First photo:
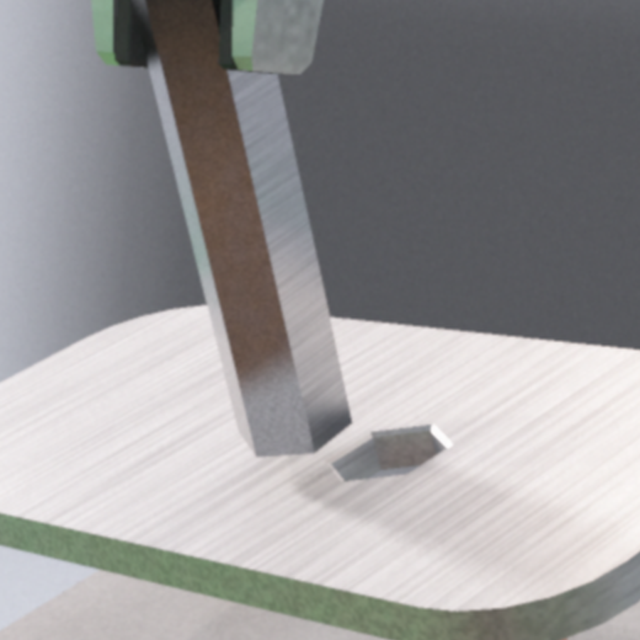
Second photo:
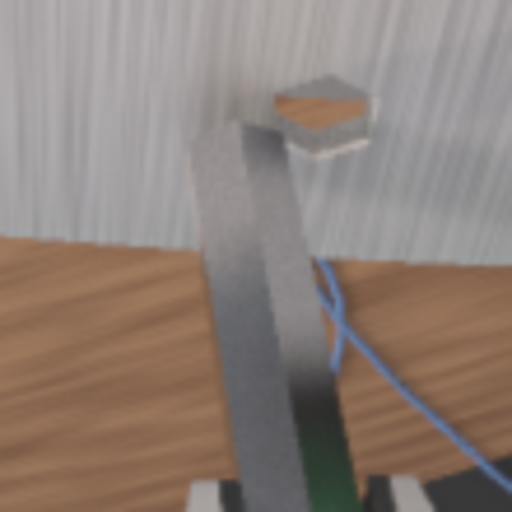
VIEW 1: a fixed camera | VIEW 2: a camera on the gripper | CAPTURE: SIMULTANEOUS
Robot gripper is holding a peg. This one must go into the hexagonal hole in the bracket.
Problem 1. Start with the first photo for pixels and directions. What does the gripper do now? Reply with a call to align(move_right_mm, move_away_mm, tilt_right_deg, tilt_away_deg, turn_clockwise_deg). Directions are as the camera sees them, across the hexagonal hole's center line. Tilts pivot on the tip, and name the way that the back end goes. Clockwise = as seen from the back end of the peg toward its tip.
align(7.9, -4.9, -2, 10, 3)
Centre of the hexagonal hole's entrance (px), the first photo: [388, 452]
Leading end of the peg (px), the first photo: [295, 427]
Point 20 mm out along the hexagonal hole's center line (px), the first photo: [337, 255]
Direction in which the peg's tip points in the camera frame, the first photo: [0.16, 0.85, 0.50]
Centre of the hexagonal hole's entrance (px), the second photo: [322, 119]
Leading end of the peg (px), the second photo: [234, 154]
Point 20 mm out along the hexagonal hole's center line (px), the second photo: [332, 272]
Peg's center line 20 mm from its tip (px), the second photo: [264, 321]
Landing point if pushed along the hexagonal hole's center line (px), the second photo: [234, 133]
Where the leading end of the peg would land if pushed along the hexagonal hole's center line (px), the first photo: [302, 454]
